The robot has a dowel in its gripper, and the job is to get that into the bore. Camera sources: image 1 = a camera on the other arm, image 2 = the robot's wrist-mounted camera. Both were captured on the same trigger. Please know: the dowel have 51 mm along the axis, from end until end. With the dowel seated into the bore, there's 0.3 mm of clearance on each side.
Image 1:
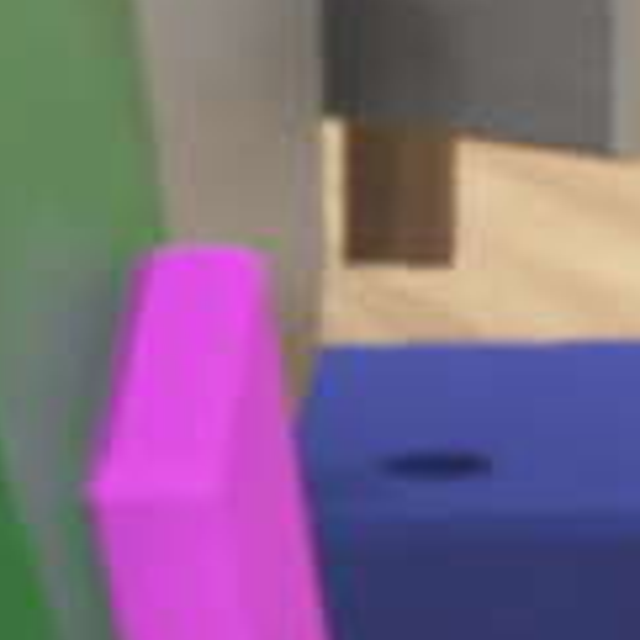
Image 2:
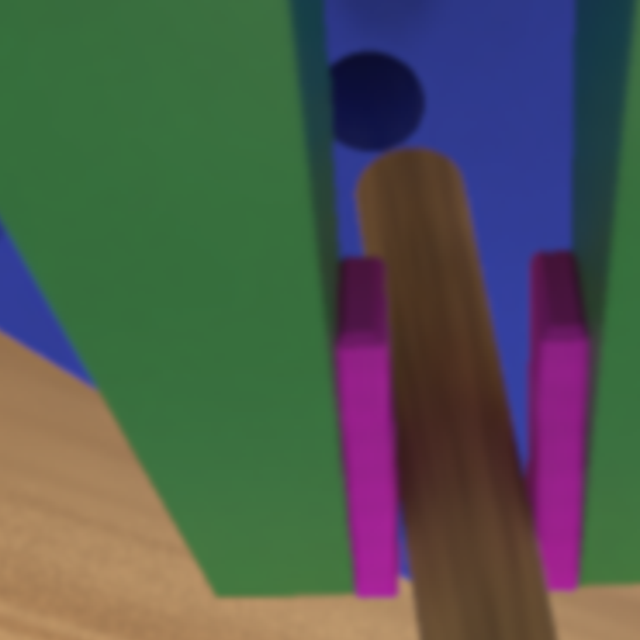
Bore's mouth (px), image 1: (433, 465)
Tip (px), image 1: (398, 267)
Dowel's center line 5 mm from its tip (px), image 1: (398, 181)
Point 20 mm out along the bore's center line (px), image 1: (425, 124)
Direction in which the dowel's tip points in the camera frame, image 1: [-0.04, 0.98, 0.18]
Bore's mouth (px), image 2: (370, 102)
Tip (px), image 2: (410, 191)
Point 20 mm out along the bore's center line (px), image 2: (368, 269)
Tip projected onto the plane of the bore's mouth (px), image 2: (407, 102)
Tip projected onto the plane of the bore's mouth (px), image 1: (403, 459)
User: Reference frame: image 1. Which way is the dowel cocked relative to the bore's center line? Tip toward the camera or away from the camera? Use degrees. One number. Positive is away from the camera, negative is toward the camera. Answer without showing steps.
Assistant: -10
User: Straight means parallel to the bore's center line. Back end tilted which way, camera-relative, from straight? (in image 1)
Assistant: Away from the camera.
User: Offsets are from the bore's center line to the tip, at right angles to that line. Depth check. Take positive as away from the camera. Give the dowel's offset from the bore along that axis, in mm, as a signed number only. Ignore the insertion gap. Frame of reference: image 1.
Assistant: +1.7
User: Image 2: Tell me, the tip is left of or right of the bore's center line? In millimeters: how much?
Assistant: Right, 2.5 mm
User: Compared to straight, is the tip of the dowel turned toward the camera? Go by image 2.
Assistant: Yes
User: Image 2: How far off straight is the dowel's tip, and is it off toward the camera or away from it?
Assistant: 9°, toward the camera
